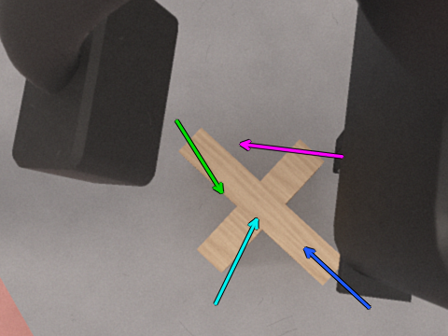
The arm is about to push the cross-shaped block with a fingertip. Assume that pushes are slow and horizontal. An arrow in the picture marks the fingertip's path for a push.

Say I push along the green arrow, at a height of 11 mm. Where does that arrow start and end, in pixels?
From (176, 121) to (221, 191)

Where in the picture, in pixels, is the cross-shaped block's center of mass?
(261, 207)

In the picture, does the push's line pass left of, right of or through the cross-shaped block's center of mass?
Left of it

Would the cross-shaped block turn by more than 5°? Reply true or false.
true
